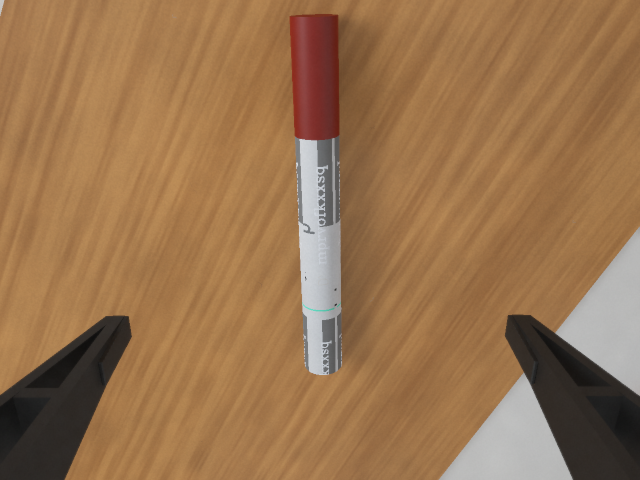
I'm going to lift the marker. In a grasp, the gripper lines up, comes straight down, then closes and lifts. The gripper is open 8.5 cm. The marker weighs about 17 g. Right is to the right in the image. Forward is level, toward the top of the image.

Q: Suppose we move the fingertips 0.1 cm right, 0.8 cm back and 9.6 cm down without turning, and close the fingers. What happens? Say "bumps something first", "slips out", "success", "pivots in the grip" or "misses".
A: success

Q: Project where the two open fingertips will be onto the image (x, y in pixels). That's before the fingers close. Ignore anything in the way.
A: (209, 206) and (430, 206)

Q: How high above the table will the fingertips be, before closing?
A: 0.6 cm

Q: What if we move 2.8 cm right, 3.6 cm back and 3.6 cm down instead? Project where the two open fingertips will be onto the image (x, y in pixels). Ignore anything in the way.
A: (272, 359) and (547, 359)

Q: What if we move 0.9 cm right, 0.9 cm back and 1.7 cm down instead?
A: (187, 319) and (515, 318)

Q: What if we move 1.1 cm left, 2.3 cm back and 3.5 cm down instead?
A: (137, 327) and (422, 327)
